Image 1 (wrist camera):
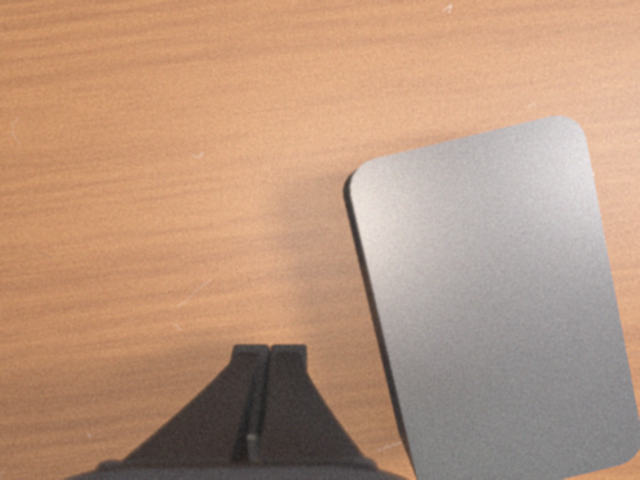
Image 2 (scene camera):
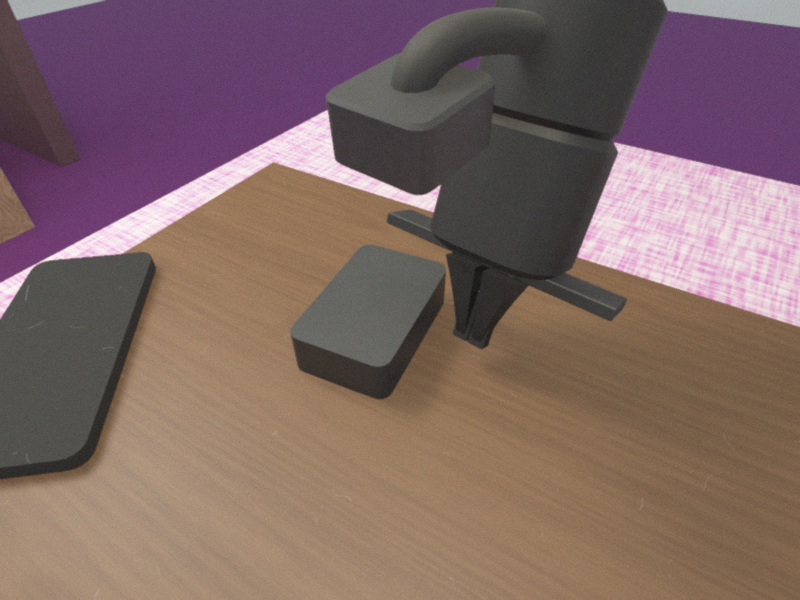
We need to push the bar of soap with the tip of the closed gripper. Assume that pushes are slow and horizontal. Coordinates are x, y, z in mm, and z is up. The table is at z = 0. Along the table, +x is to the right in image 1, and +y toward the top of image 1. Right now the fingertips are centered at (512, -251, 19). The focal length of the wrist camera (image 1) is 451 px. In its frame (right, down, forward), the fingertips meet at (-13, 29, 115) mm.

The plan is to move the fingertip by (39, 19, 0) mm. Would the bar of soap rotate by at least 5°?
Yes.

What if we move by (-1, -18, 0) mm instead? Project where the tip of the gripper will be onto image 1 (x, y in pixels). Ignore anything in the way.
(267, 423)

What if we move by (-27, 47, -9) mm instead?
(169, 170)
